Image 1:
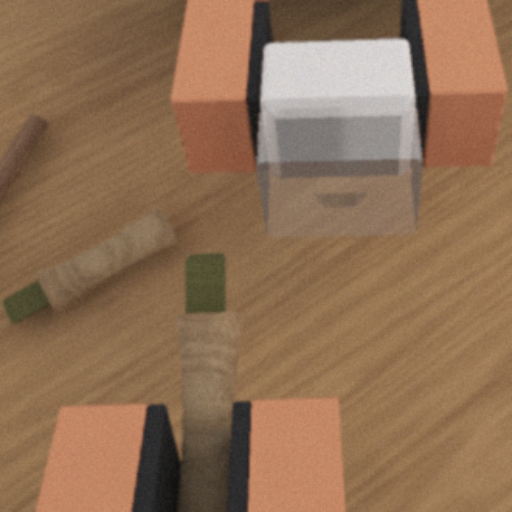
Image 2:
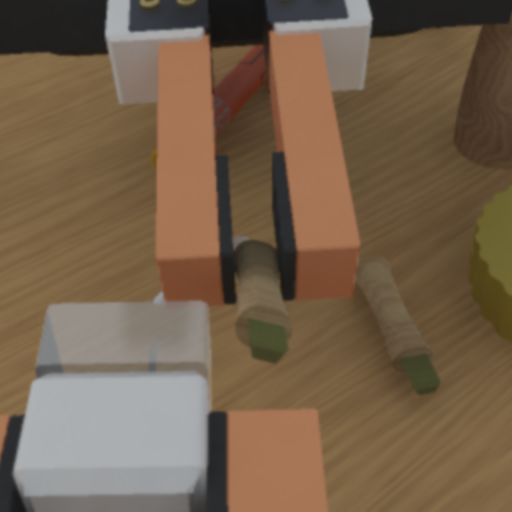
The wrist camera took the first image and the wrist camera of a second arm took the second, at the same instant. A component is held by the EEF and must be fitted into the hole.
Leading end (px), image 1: (209, 254)
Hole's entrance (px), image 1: (340, 200)
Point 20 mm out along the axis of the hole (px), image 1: (344, 340)
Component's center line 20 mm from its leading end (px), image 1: (208, 406)
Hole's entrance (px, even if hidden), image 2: (133, 341)
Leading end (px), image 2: (267, 355)
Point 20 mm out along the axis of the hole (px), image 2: (144, 232)
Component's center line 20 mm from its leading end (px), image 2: (259, 295)
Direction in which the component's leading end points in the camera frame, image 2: [0.02, 0.21, -0.98]
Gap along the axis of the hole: 2.9 mm
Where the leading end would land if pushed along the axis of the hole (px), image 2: (267, 372)
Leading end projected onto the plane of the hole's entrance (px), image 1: (211, 236)
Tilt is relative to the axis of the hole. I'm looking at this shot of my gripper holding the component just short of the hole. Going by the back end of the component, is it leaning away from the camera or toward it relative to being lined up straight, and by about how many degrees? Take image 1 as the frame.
Away from the camera, 26°
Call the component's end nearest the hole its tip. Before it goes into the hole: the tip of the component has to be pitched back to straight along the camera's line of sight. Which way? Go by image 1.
Away from the lens
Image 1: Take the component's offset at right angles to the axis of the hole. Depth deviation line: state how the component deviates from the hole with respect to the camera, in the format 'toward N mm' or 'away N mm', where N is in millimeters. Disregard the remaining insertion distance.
away 9.9 mm
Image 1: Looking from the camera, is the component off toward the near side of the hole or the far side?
Far side
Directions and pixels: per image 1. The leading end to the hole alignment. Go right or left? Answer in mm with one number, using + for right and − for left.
17.5
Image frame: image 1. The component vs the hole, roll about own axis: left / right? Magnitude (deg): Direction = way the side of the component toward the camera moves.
Left, 17 deg
